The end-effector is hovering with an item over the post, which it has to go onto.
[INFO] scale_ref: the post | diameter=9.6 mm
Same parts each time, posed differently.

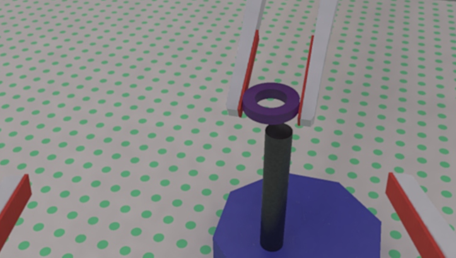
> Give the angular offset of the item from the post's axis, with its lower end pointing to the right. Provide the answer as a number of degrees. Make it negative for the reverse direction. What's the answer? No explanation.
2
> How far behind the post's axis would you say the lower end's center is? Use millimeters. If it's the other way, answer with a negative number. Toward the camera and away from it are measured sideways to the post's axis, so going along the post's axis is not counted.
0.8
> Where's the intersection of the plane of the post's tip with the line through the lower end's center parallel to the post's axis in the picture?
[269, 128]
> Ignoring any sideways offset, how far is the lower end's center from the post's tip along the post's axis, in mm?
8.8 mm

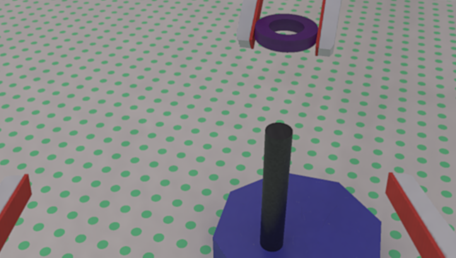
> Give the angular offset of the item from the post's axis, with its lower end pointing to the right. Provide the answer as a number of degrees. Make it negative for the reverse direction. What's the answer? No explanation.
-1
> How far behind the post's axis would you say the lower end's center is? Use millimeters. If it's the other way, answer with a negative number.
1.6
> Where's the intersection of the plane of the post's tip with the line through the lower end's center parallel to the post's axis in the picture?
[279, 127]
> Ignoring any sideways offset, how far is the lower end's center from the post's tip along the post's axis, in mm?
34.4 mm

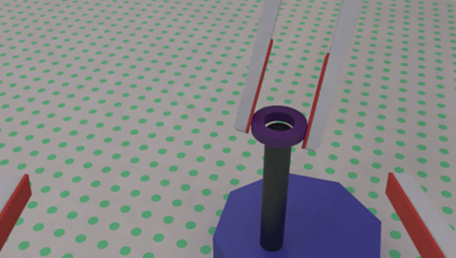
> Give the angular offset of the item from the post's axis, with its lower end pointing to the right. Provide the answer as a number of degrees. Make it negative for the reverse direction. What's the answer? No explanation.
0
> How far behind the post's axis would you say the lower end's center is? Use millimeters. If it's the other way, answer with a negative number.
-0.3
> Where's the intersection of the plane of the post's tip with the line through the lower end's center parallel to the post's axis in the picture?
[278, 131]
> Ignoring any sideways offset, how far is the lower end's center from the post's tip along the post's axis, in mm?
0.2 mm

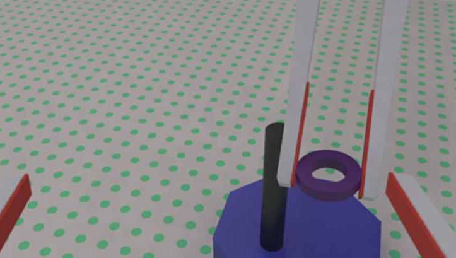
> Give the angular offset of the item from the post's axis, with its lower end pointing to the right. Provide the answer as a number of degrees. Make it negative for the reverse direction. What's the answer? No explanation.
4
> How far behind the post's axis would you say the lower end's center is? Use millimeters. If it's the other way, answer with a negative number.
-22.4
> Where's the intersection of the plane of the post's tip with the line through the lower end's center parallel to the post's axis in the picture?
[327, 181]
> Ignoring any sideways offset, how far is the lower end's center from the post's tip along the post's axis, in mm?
0.8 mm

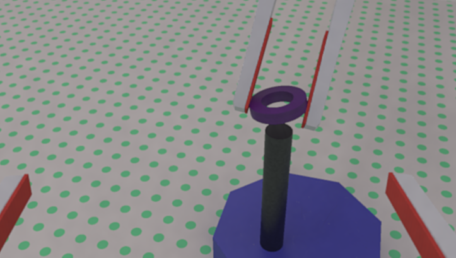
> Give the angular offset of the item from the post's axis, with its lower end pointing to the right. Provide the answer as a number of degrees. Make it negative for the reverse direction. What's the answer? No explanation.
12
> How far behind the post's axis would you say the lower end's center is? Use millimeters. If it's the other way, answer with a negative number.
-1.8
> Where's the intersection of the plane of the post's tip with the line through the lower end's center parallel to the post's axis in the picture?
[277, 133]
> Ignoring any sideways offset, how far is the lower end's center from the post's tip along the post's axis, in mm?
10.0 mm

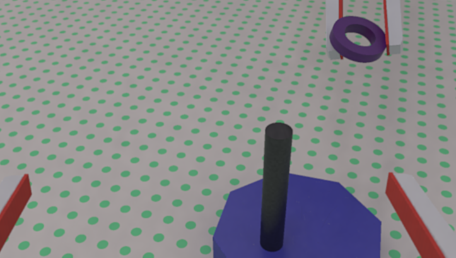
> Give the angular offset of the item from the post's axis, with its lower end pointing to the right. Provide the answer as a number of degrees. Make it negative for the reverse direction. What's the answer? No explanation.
-13
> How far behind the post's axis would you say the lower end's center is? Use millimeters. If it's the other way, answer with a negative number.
22.5
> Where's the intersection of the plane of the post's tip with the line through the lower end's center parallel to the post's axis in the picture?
[346, 101]
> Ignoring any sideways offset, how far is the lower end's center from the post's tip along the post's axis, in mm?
24.0 mm

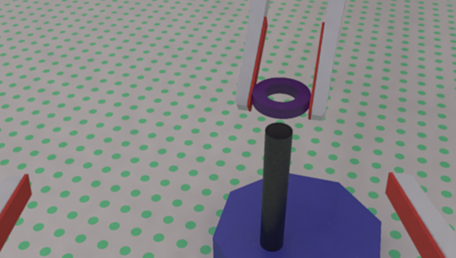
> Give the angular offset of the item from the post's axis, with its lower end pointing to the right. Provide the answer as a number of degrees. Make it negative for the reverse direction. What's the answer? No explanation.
0
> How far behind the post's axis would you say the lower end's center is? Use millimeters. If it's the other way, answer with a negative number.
0.0
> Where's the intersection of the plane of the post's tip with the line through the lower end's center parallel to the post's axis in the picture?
[278, 130]
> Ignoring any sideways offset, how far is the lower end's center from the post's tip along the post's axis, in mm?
11.6 mm

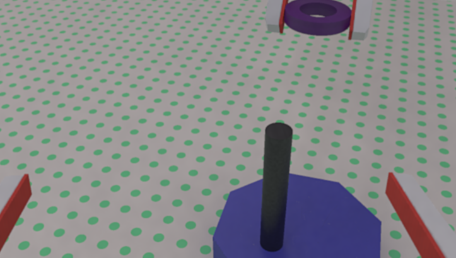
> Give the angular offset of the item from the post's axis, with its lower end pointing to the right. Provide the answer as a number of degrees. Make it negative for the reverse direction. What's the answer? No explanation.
-1
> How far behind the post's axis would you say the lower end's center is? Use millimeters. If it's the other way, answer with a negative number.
-0.2
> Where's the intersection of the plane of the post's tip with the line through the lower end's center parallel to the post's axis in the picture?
[304, 133]
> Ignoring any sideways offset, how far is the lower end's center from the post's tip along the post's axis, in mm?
41.1 mm
